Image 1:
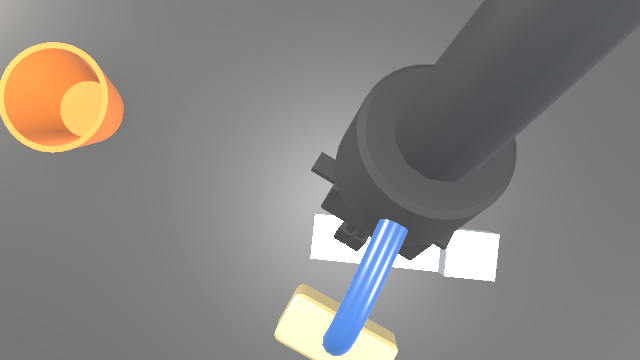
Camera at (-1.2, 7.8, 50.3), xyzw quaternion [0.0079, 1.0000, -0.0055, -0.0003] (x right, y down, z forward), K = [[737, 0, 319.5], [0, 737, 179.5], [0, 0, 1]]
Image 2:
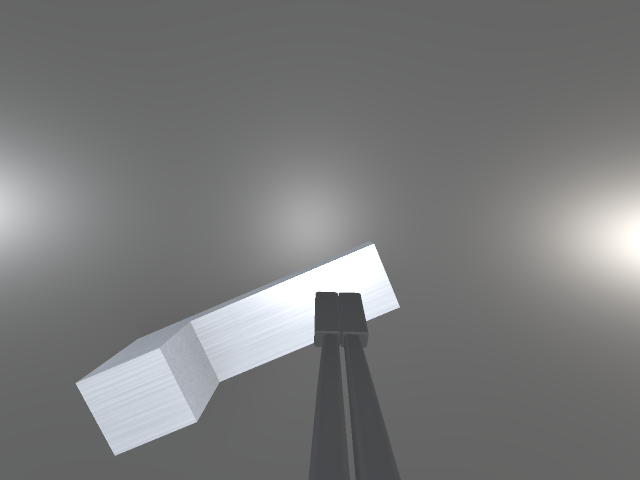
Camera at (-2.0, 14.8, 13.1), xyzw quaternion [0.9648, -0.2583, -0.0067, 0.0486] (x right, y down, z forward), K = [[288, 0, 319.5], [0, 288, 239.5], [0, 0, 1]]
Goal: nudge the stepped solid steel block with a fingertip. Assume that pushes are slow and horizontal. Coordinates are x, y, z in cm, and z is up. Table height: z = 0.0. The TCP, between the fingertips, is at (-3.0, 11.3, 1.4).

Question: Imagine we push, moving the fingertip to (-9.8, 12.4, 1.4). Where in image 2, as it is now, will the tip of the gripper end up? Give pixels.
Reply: (186, 354)

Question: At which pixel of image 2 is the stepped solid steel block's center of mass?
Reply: (225, 344)

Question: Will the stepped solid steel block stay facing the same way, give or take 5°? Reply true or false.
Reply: true

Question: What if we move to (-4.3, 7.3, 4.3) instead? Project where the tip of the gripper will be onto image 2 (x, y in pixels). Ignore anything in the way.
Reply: (370, 443)

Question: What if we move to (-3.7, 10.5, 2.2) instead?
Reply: (334, 330)

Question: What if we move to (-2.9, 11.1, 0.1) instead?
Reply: (340, 291)
